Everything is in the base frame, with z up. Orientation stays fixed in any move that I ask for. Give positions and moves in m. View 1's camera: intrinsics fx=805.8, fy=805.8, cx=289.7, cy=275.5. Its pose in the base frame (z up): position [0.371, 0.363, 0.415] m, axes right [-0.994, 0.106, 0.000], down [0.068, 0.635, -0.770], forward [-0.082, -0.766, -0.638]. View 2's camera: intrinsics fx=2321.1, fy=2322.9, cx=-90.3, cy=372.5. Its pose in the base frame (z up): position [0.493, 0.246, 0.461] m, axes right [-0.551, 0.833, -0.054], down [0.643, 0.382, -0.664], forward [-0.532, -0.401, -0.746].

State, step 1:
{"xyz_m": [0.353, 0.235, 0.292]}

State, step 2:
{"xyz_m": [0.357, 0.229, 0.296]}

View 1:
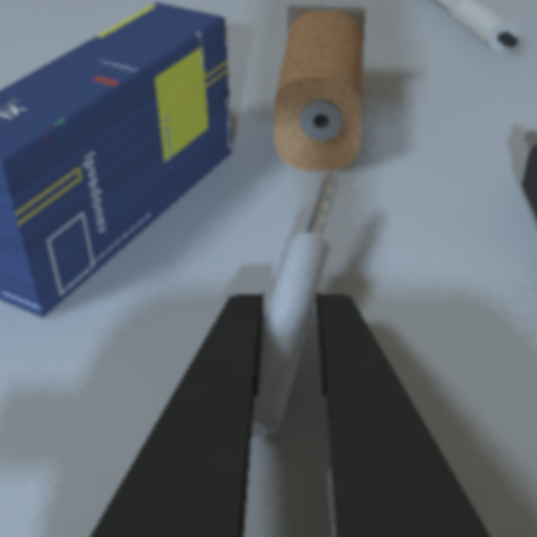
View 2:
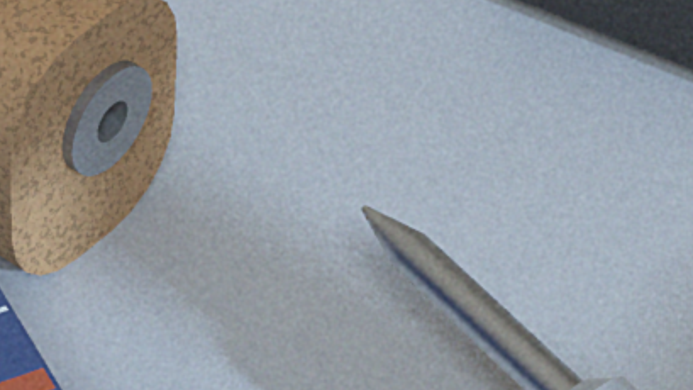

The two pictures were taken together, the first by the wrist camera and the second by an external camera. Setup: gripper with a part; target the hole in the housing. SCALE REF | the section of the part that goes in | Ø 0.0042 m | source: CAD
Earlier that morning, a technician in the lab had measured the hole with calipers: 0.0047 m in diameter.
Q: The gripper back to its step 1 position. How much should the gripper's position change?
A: [-0.004, 0.006, -0.004]
